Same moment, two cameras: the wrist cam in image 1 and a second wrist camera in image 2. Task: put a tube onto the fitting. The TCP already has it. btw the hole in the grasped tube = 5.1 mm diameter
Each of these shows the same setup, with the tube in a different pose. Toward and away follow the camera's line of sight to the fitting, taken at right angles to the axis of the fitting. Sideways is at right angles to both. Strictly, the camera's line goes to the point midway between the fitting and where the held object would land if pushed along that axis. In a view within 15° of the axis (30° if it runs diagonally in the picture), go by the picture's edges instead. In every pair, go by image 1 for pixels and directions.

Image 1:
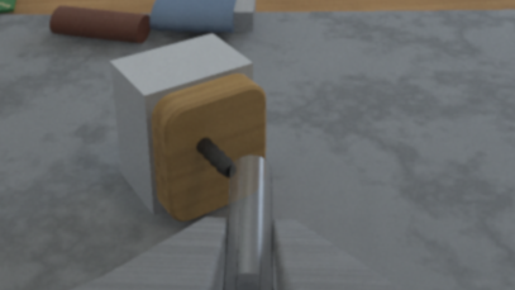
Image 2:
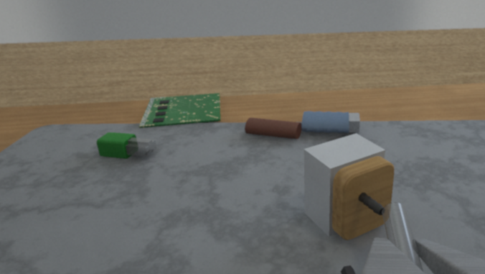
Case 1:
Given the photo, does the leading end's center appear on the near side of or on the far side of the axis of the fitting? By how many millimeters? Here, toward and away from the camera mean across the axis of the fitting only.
Far side, 2 mm
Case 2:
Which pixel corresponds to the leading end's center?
(251, 170)

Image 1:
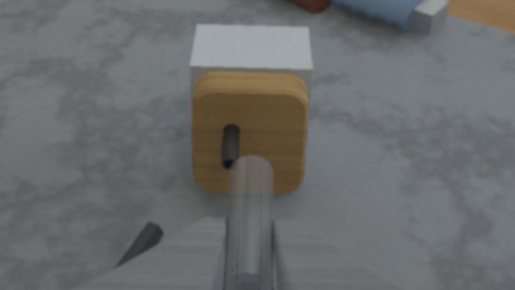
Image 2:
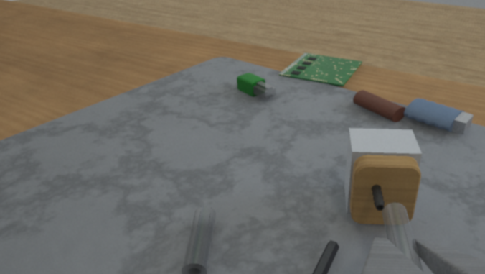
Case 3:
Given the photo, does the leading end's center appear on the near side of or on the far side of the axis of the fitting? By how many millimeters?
Near side, 1 mm
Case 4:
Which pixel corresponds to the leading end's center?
(251, 170)
